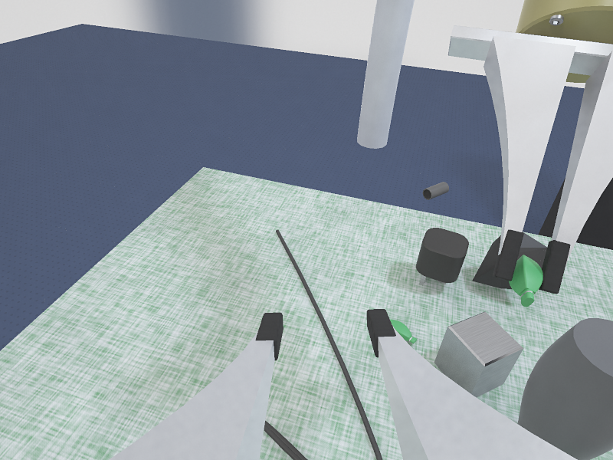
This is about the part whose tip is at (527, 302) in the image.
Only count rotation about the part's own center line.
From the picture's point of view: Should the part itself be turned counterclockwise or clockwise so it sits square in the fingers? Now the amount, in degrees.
counterclockwise, 18 degrees

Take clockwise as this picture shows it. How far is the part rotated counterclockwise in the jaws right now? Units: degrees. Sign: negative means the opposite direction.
-18

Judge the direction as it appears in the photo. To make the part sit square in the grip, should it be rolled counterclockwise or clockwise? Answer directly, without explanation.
counterclockwise

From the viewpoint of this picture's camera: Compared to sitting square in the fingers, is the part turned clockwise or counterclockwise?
clockwise
